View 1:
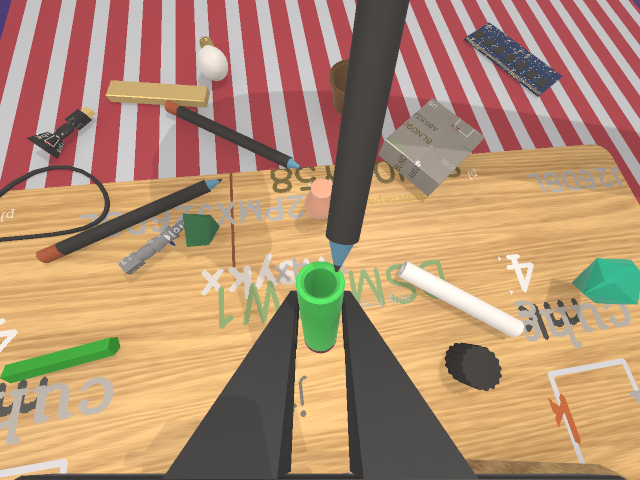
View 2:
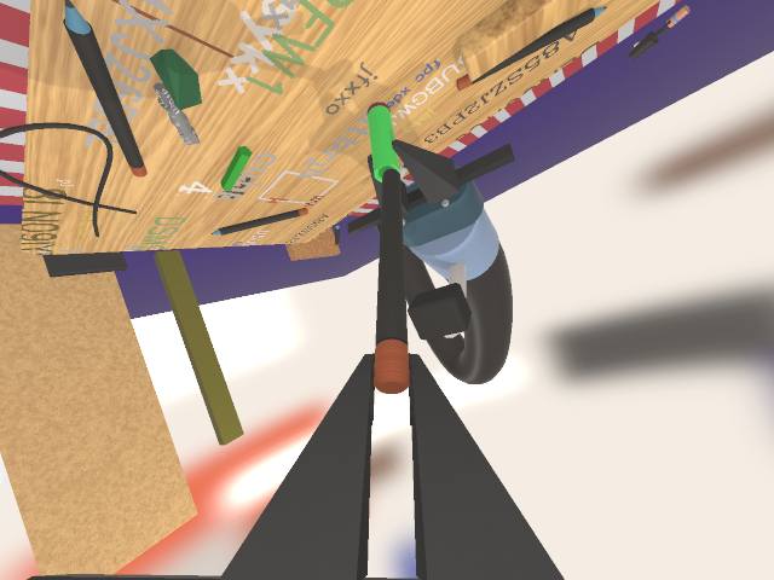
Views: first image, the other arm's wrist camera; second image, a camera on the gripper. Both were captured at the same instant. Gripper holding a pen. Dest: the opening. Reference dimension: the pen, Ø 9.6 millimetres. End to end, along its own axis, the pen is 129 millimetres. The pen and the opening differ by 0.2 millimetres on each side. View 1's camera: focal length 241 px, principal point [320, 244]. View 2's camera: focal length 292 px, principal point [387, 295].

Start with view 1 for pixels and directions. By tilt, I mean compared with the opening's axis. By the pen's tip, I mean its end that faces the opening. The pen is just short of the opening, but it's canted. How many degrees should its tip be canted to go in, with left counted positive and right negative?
-5°

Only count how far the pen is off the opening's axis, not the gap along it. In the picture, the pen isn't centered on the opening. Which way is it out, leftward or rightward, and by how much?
Rightward, 5 mm

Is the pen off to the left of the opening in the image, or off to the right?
It's off to the right.

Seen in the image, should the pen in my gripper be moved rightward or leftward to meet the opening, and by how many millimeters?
Leftward, 5 mm

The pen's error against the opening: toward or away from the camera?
Away

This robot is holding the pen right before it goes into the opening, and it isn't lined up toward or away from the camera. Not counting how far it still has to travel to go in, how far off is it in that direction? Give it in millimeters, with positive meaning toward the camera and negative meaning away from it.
-3 mm

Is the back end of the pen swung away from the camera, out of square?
Yes

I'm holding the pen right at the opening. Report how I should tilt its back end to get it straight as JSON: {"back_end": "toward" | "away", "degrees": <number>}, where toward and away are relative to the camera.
{"back_end": "toward", "degrees": 22}
